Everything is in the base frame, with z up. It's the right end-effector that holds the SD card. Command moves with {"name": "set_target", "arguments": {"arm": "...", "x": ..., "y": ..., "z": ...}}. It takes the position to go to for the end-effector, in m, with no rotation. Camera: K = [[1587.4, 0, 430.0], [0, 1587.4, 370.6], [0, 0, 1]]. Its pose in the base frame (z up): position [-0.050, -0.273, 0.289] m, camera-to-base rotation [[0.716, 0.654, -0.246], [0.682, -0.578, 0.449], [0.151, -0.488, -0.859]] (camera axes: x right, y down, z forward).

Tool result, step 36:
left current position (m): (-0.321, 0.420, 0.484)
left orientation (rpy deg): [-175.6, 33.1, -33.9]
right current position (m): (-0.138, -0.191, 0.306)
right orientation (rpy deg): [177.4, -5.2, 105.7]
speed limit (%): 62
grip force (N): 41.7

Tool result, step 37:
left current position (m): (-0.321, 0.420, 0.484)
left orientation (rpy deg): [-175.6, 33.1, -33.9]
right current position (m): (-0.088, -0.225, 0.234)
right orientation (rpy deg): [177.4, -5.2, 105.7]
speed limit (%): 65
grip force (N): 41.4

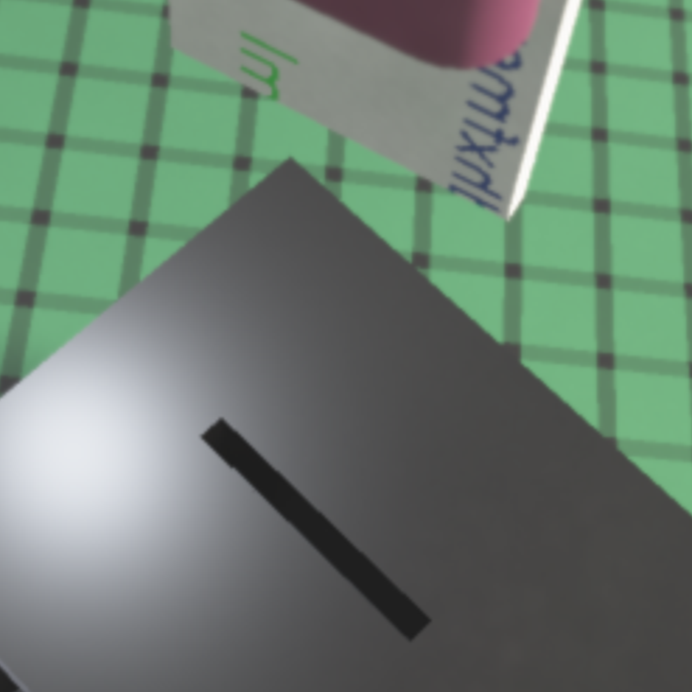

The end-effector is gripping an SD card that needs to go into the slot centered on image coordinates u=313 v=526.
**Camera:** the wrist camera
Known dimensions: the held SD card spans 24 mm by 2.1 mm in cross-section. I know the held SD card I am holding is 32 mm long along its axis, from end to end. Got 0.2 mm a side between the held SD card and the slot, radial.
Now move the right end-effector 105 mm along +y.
{"name": "set_target", "arguments": {"arm": "right", "x": -0.088, "y": -0.120, "z": 0.234}}
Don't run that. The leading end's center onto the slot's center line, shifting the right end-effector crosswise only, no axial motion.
{"name": "set_target", "arguments": {"arm": "right", "x": -0.080, "y": -0.237, "z": 0.232}}
